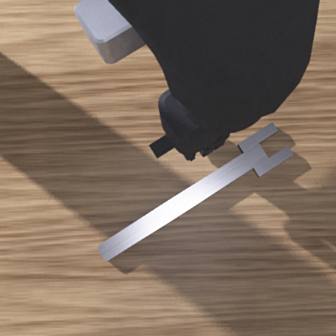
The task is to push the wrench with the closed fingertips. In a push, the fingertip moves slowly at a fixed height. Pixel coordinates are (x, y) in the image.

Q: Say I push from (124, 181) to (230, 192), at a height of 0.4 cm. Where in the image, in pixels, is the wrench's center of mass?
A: (200, 191)

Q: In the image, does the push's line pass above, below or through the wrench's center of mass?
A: Through it

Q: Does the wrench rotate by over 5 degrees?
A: No
